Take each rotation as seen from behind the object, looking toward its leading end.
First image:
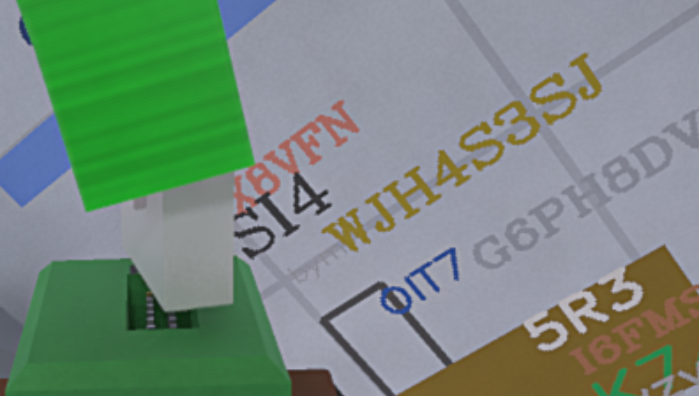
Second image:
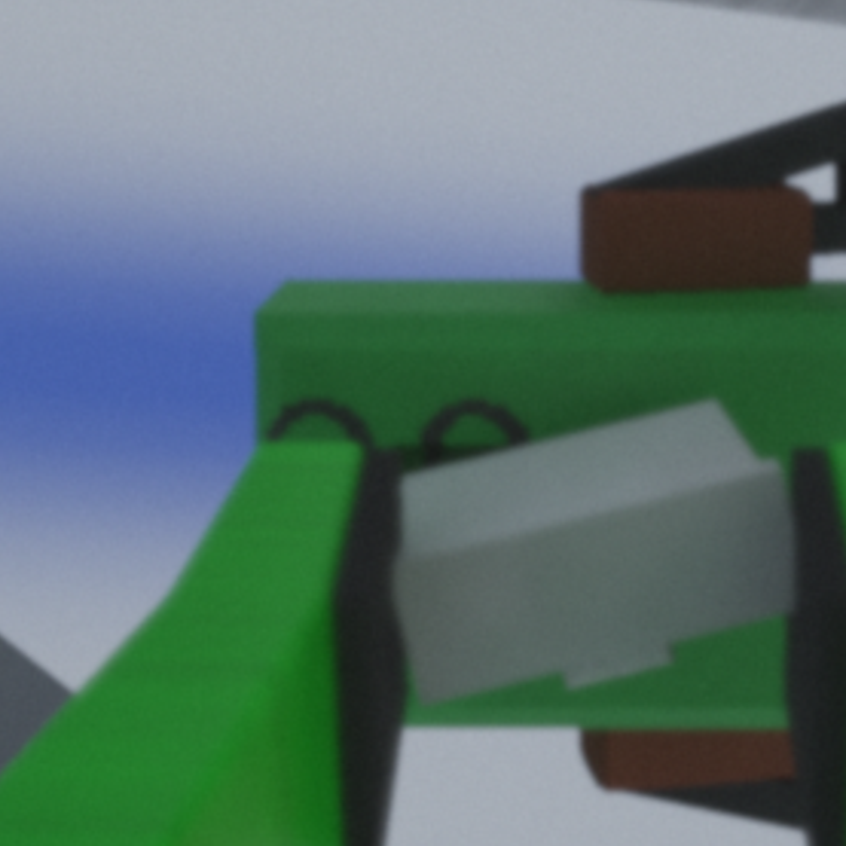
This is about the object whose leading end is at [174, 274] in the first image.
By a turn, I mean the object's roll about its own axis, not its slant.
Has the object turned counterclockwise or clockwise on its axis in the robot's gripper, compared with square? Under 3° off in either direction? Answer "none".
counterclockwise
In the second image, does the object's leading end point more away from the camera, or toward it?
away
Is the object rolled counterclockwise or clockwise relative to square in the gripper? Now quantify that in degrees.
counterclockwise, 13°
